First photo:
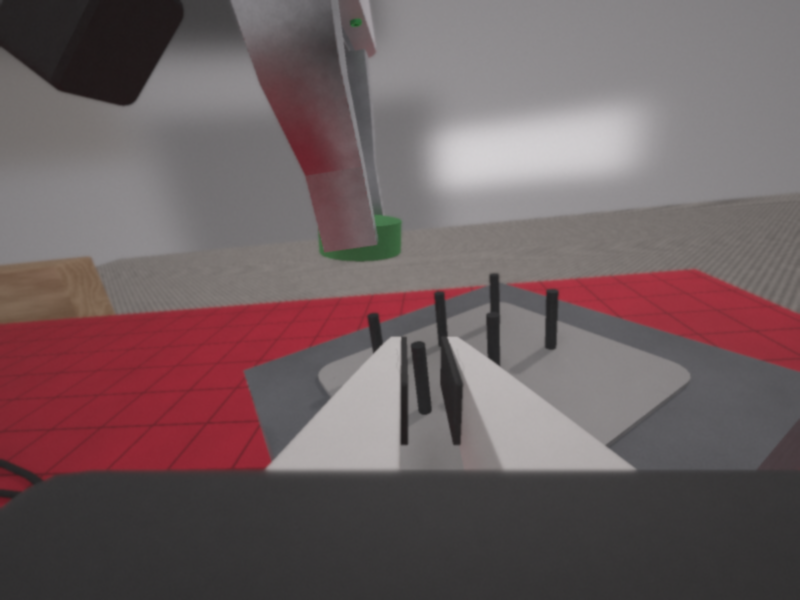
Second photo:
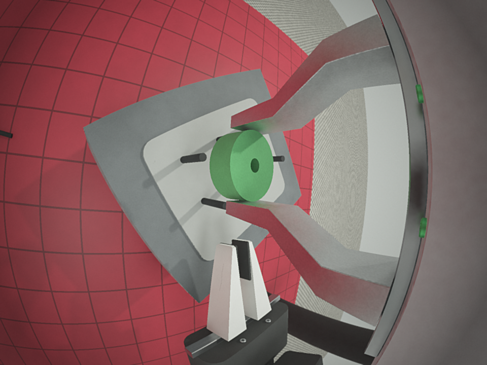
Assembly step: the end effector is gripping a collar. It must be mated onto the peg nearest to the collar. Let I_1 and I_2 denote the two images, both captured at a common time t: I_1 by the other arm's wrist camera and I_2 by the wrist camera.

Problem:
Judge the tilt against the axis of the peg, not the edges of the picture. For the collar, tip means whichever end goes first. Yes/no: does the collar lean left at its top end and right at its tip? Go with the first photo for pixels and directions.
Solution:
no
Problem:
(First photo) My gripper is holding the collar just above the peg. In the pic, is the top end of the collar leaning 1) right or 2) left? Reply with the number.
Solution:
1
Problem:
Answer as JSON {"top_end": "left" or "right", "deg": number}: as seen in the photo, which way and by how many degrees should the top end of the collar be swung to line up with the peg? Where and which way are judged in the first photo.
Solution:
{"top_end": "left", "deg": 8}
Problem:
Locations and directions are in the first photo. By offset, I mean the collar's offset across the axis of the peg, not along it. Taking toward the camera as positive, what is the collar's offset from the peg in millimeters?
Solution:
7.2 mm
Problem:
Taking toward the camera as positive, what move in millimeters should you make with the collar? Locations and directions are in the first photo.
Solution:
-7.2 mm
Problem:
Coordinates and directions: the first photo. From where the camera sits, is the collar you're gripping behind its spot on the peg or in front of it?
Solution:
In front
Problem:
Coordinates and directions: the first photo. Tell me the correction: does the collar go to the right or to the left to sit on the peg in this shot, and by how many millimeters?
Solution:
To the right, 1.2 millimeters
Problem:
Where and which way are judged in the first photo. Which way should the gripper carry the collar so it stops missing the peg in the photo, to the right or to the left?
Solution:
It should carry it to the right.
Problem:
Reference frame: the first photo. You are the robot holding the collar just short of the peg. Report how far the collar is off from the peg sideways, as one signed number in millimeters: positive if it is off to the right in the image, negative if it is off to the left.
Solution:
-1.2 mm
